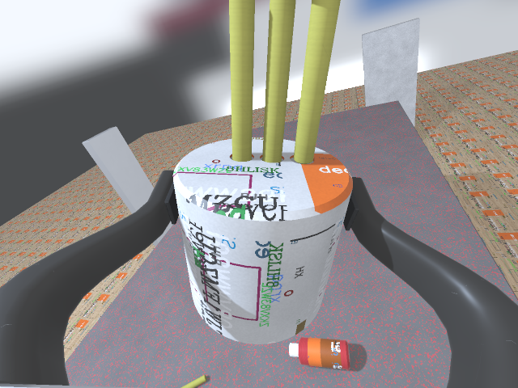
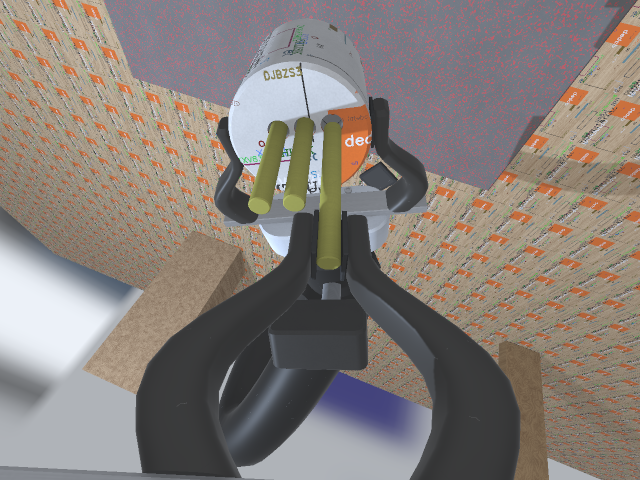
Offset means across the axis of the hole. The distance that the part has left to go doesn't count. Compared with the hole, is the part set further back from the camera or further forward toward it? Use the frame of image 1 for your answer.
Further forward

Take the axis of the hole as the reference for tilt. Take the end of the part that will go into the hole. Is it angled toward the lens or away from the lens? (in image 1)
Away from the lens

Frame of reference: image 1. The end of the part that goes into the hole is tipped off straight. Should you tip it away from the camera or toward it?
toward
